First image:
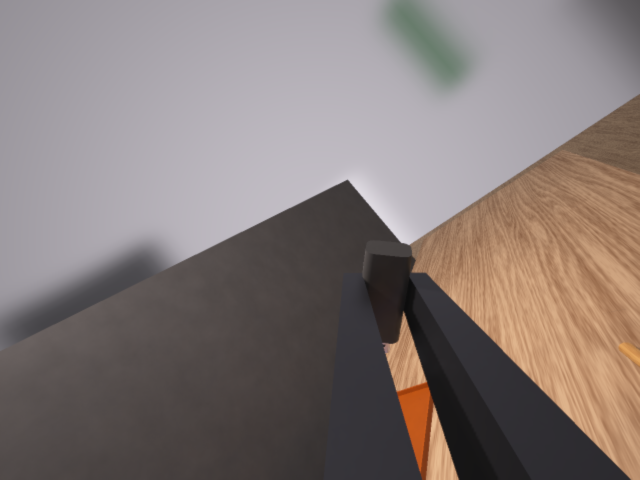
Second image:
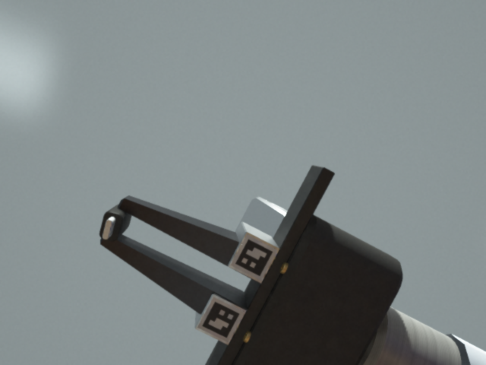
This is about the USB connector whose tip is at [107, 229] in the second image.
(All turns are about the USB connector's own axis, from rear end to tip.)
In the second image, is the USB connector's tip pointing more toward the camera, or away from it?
toward
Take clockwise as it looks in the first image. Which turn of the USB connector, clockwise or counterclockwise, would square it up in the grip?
counterclockwise
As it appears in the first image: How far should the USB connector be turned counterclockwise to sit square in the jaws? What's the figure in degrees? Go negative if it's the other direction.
13
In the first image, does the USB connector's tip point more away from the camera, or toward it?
away
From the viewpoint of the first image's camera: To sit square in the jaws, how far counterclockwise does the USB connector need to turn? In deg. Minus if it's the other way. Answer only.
13
